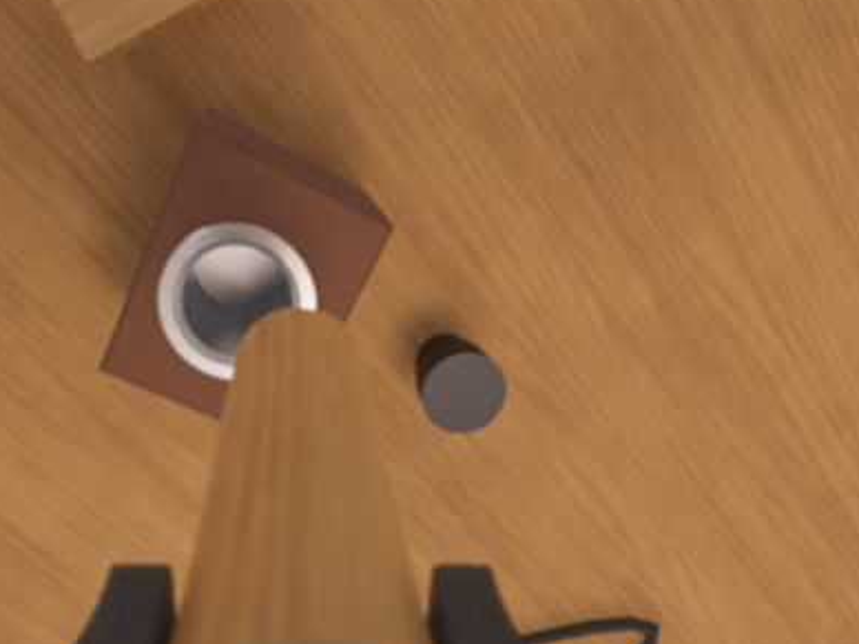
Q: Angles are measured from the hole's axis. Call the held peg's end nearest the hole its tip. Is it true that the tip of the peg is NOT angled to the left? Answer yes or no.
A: yes

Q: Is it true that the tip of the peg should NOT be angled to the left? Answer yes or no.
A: no

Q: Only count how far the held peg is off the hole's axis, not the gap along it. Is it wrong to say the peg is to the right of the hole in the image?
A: No

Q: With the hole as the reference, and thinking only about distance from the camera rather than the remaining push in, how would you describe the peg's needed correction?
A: Closer to the camera
